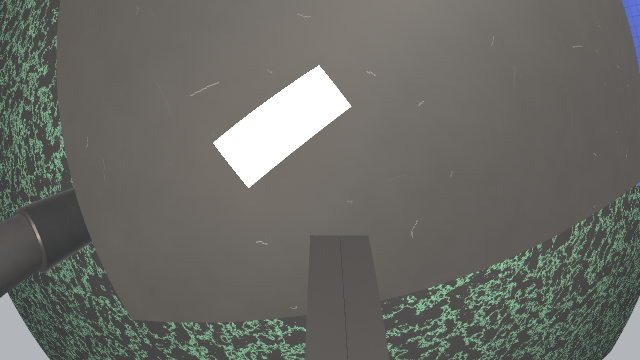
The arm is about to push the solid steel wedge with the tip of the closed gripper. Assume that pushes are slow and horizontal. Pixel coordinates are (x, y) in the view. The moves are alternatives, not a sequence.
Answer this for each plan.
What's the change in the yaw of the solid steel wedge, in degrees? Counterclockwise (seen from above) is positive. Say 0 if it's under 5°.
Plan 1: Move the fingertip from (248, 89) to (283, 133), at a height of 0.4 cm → -32
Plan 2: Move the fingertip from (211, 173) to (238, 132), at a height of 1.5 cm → -15
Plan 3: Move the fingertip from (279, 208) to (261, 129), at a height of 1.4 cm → -34
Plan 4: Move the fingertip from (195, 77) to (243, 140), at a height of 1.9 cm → 24
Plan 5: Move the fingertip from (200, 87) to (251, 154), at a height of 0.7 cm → 43
